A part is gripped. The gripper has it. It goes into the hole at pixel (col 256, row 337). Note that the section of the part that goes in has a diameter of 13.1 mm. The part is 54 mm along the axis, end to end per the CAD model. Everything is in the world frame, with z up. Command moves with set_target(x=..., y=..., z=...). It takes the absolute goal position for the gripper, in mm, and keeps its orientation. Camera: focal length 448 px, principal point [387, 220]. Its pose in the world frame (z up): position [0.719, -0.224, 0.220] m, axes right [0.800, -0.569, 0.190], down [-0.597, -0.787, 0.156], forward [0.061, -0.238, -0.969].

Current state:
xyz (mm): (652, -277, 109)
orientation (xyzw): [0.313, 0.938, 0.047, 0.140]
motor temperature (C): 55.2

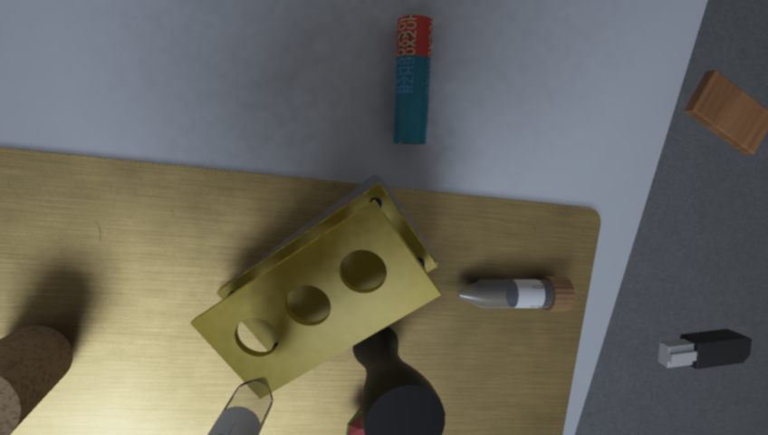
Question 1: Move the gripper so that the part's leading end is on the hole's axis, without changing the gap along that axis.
set_target(x=654, y=-266, z=109)
